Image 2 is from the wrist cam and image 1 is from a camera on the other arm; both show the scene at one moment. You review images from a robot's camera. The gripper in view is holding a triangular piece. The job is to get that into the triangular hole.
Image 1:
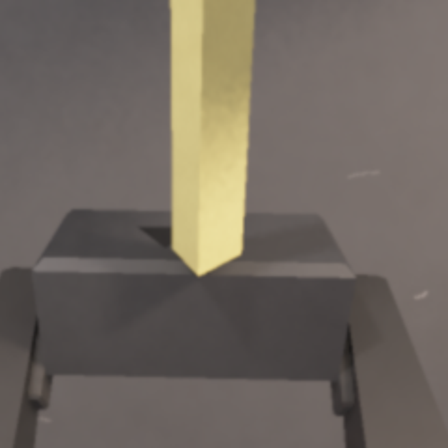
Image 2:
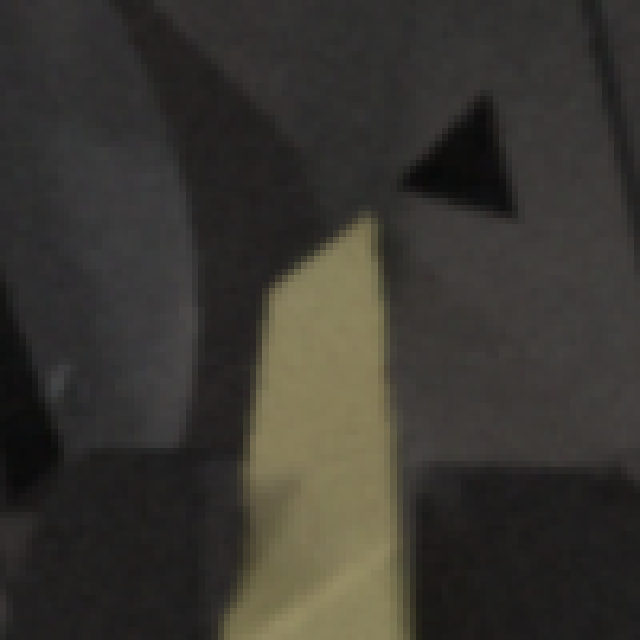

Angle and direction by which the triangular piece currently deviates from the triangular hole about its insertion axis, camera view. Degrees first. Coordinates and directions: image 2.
8° clockwise
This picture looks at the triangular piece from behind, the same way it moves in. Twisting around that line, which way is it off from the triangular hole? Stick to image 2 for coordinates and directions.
Clockwise.
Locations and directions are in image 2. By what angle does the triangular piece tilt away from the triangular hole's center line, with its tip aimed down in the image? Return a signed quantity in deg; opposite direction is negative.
1
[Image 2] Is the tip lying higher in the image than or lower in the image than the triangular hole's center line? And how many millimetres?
7 mm lower
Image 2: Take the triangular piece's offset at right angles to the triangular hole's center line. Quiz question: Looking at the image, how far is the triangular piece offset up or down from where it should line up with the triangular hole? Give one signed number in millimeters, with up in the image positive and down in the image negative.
-7 mm
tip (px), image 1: [204, 261]
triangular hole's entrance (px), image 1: [167, 233]
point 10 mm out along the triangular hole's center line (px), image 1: [167, 156]
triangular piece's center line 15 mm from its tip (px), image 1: [206, 128]
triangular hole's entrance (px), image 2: [466, 167]
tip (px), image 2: [343, 279]
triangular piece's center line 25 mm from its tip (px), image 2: [344, 385]
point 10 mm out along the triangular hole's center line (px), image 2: [477, 198]
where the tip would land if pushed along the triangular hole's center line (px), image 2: [343, 278]
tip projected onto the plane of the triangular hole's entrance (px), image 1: [204, 263]
